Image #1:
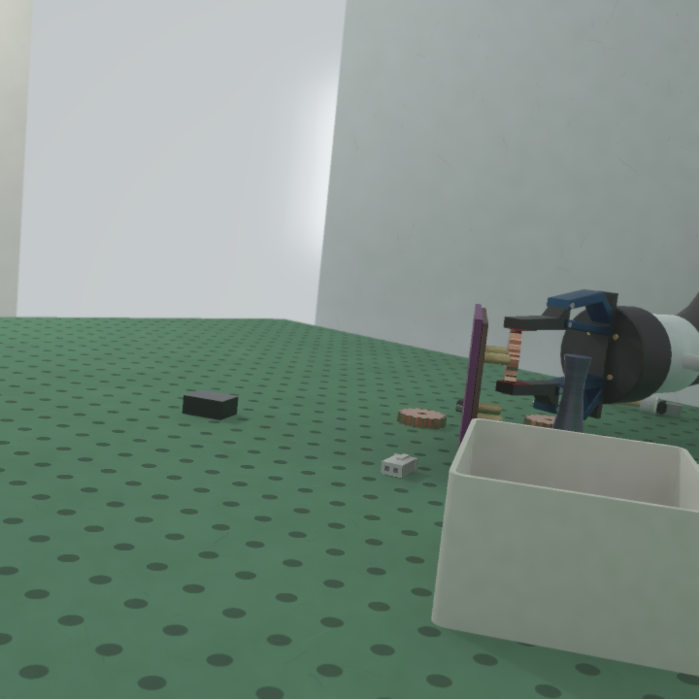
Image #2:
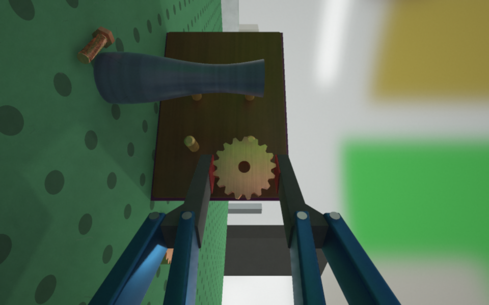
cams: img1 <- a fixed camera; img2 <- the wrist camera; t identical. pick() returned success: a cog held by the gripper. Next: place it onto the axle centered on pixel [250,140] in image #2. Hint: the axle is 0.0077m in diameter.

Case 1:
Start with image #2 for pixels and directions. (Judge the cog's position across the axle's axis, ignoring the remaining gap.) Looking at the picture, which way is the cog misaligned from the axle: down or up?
Down
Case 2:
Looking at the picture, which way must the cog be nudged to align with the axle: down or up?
Up
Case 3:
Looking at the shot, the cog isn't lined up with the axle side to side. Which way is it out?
Left
